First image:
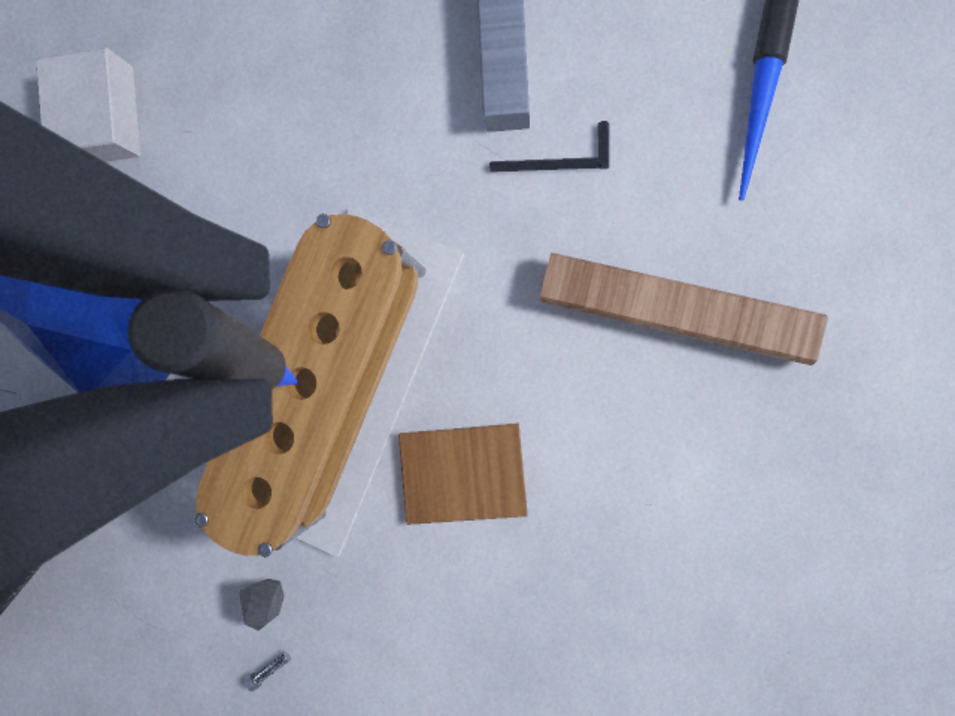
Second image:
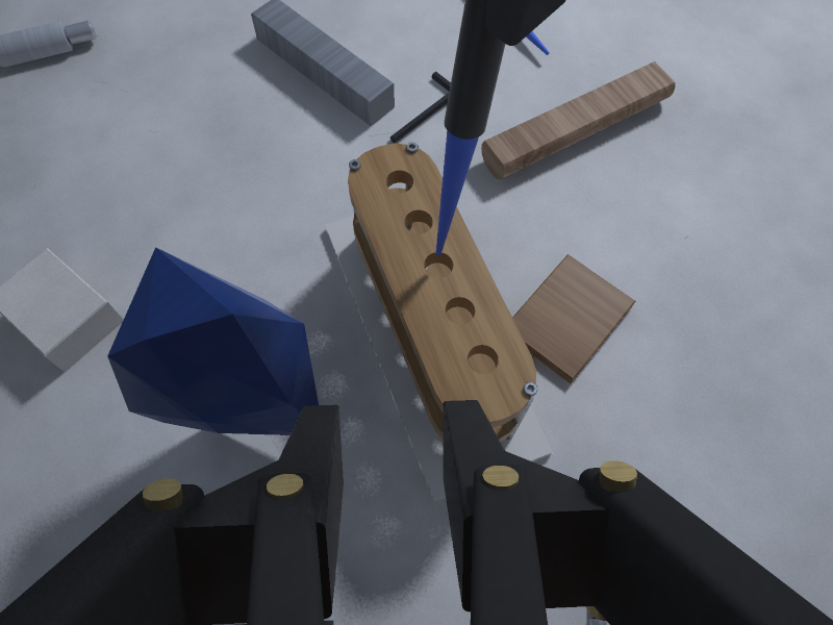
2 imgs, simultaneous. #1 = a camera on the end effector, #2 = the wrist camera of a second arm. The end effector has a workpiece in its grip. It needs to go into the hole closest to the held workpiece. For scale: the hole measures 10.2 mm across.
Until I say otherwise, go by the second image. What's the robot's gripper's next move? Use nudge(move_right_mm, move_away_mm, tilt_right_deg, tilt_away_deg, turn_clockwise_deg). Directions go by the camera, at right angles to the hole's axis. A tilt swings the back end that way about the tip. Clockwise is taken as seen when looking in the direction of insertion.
nudge(0.5, -0.6, -4, -13, 0)
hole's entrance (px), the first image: (301,383)
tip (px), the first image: (294,381)
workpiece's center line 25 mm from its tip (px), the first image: (280,375)
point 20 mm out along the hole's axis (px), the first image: (276,385)
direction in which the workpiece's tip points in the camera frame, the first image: [-0.11, 0.11, 0.99]
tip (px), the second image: (438,253)
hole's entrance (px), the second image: (438,264)
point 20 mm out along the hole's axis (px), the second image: (441,234)
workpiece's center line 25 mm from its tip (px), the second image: (449,199)
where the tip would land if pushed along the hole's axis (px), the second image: (437,263)
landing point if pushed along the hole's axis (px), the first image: (301,380)
